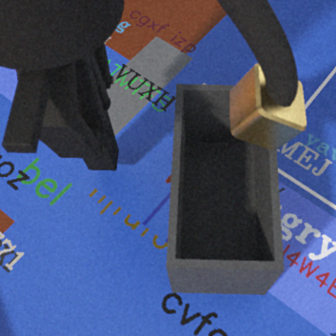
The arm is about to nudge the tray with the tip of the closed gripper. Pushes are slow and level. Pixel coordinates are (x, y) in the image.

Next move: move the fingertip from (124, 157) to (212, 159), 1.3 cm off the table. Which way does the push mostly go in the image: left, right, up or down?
right

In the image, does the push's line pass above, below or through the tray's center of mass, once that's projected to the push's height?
Above it

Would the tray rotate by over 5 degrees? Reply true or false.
true
